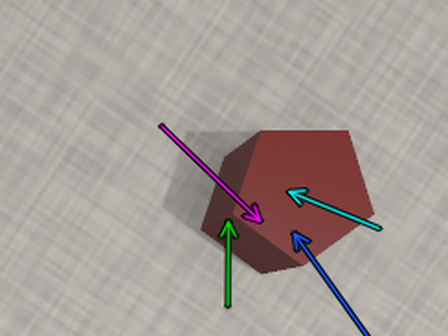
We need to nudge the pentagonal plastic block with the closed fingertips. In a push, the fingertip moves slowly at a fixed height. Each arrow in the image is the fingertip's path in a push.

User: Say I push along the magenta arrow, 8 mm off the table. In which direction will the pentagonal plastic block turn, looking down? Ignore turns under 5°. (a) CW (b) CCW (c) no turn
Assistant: b
